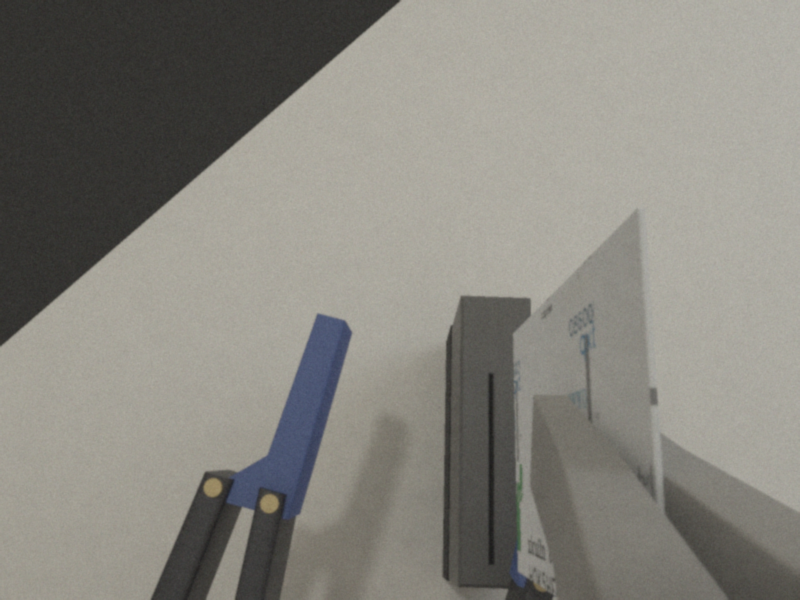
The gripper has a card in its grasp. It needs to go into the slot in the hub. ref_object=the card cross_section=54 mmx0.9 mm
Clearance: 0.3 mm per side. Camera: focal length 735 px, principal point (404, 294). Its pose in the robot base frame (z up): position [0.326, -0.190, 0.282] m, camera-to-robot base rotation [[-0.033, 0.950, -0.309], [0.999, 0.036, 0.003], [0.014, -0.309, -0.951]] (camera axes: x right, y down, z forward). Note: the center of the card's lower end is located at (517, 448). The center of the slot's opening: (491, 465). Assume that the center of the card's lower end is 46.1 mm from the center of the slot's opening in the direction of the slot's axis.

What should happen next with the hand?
Swing the card's back end 4.1° toward the top of the picture, pivoting on its tip. Then guide it straight in.
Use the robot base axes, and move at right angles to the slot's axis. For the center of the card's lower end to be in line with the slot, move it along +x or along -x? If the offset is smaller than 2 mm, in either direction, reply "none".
none
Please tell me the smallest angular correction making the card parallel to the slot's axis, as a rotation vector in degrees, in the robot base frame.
[2, -4, 0]
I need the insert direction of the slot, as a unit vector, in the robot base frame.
[0.00, 0.00, -1.00]
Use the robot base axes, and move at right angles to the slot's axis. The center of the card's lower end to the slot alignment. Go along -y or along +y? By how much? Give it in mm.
0 mm
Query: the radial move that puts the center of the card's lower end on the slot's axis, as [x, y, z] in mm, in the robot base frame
[0.1, -0.2, 0.0]
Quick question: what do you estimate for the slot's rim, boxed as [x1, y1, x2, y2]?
[488, 376, 494, 562]
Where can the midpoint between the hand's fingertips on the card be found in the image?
(569, 441)
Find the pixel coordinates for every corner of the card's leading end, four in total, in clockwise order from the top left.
(513, 339), (516, 339), (521, 564), (517, 564)
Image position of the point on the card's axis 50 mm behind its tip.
(574, 437)
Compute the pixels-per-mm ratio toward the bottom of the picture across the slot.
3.5
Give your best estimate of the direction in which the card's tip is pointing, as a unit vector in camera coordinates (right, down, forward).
[-0.04, 0.24, 0.97]
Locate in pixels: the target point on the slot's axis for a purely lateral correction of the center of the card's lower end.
(516, 448)
